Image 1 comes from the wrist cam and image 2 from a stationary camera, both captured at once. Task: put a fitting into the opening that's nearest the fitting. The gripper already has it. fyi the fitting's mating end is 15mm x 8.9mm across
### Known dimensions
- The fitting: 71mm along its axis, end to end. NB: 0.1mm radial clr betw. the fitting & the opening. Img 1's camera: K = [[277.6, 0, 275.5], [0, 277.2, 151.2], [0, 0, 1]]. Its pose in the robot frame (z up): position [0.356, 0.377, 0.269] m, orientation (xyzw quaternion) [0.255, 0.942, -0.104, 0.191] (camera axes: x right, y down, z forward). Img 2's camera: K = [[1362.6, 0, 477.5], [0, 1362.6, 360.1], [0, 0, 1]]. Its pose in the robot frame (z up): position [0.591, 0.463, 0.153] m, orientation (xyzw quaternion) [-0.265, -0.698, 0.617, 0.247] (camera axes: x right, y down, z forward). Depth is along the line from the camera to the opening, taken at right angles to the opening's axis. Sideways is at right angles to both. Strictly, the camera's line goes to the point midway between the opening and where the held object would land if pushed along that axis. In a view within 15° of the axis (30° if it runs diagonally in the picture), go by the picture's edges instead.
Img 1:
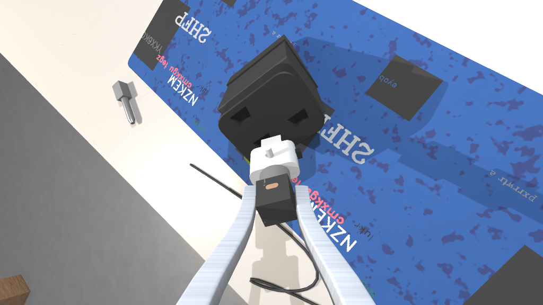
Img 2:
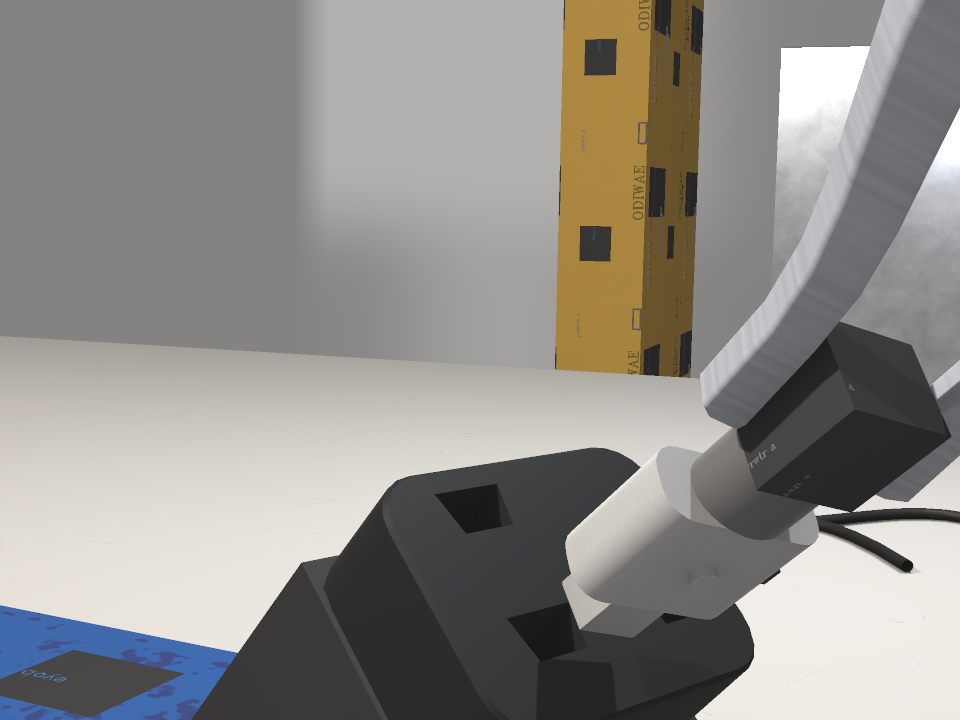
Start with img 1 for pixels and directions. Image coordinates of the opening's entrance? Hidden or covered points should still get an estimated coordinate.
(264, 142)
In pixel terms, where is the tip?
(272, 141)
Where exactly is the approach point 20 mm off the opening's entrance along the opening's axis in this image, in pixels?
(263, 155)
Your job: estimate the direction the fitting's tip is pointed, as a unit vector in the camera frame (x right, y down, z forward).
[-0.05, -0.57, 0.82]
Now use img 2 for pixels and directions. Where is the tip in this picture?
(600, 611)
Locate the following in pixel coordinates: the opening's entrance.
(551, 632)
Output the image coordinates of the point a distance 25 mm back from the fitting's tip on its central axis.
(687, 539)
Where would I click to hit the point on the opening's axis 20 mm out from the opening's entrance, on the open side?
(612, 566)
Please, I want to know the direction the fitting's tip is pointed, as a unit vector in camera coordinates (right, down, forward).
[-0.51, 0.59, 0.63]
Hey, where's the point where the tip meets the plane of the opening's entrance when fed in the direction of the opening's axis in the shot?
(583, 629)
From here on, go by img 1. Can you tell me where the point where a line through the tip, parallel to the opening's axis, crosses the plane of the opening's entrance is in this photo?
(272, 138)
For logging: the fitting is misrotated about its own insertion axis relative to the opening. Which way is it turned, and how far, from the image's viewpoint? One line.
clockwise 21 degrees
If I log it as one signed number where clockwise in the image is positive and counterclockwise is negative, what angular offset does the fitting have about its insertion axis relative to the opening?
21°
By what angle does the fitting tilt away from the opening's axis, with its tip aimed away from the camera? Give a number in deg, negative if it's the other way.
-4
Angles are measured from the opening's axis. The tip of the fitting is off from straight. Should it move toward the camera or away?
away
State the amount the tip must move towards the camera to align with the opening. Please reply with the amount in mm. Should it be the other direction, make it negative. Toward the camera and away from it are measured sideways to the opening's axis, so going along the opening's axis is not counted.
-4
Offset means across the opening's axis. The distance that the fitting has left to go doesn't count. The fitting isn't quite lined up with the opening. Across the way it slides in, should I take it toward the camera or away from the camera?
away
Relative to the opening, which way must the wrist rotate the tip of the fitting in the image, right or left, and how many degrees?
Right, 3 degrees
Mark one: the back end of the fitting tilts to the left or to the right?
right
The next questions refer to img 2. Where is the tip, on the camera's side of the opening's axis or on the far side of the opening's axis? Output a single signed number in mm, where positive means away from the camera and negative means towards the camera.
6
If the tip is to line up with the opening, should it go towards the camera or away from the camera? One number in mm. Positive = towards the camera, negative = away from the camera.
6
